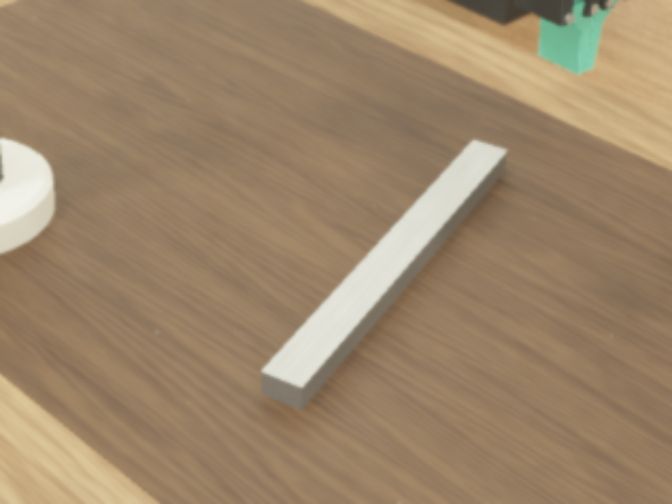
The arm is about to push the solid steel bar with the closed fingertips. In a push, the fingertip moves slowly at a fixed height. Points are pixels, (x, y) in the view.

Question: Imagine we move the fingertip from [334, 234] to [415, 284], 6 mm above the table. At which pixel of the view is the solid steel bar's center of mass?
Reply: [398, 258]

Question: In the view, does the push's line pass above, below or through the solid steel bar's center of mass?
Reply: Below it

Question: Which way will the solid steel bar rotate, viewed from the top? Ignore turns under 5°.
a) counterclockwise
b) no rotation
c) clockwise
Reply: a
